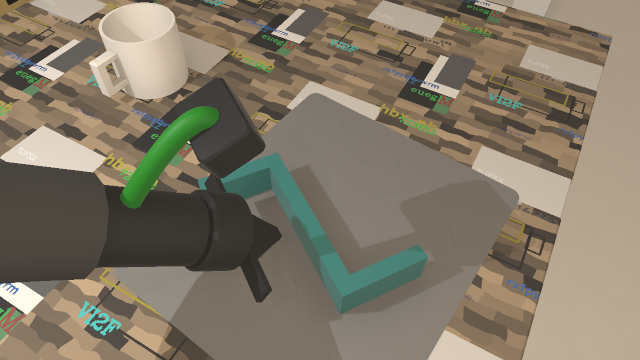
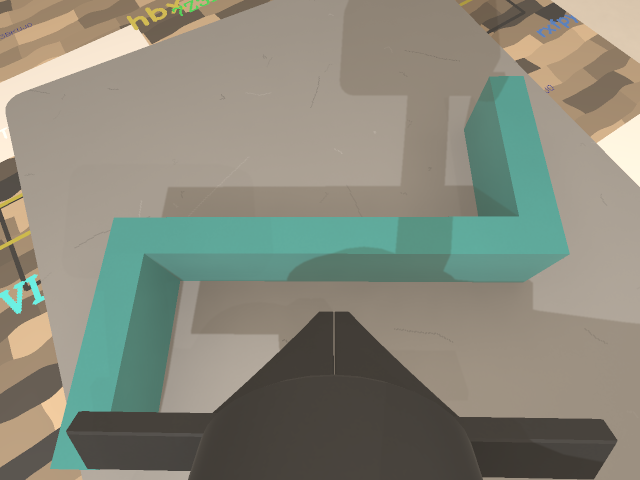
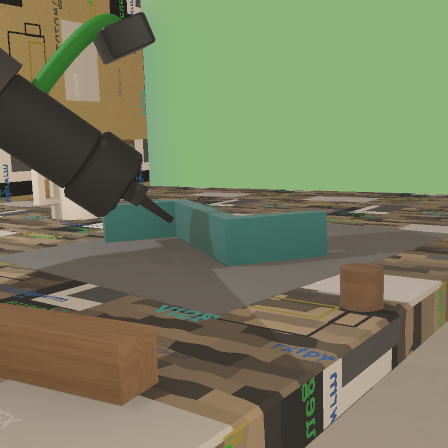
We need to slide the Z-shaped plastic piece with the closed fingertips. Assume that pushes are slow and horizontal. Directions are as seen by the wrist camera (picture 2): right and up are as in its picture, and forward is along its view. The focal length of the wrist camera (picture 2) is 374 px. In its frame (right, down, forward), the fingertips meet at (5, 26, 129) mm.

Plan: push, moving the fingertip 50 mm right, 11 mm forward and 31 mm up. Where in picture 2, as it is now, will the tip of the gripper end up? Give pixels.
(466, 227)

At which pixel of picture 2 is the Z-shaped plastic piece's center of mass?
(332, 252)

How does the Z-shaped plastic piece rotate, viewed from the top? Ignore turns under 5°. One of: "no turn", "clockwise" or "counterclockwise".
counterclockwise

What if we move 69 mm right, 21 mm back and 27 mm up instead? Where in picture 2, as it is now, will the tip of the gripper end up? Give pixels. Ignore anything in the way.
(574, 239)

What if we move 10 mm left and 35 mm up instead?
(304, 215)

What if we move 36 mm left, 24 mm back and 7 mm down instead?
(210, 357)
